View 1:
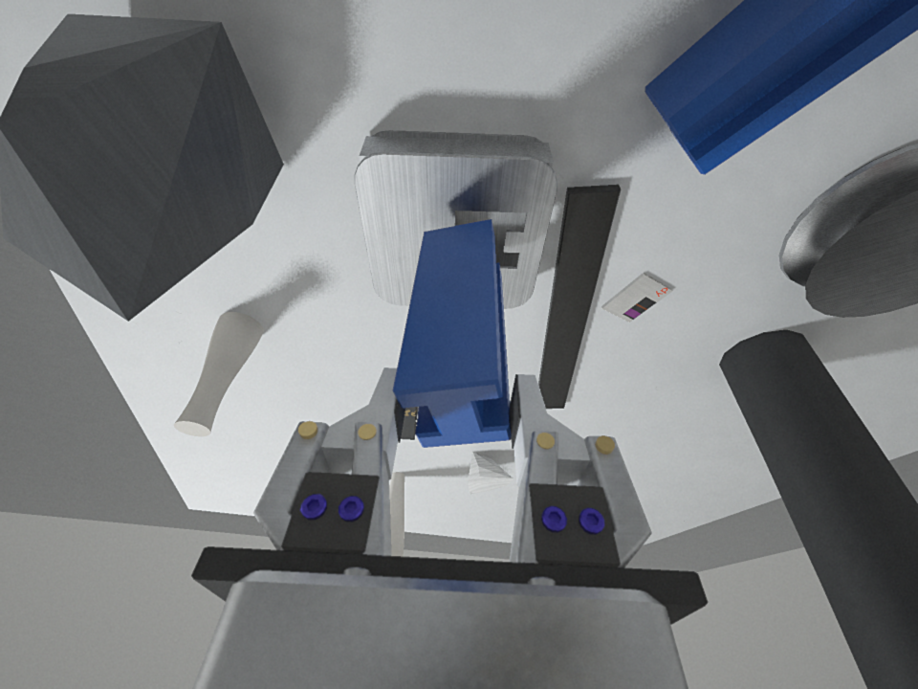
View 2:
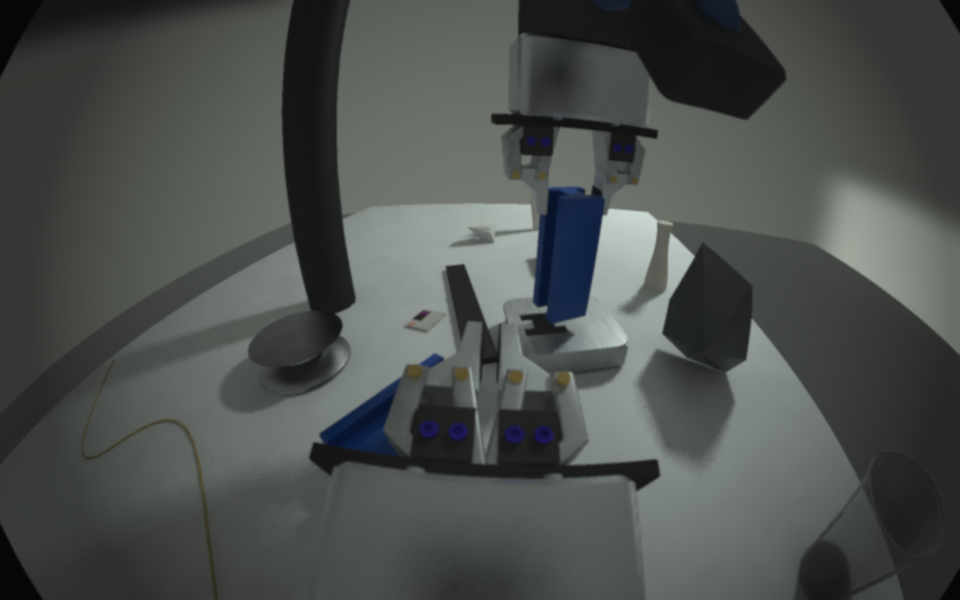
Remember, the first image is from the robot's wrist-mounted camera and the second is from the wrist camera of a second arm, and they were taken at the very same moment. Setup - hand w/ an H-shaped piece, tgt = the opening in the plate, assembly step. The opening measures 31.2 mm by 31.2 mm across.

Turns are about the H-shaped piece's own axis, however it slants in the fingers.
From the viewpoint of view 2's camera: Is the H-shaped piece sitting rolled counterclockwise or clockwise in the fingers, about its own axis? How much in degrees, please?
14.3° counterclockwise
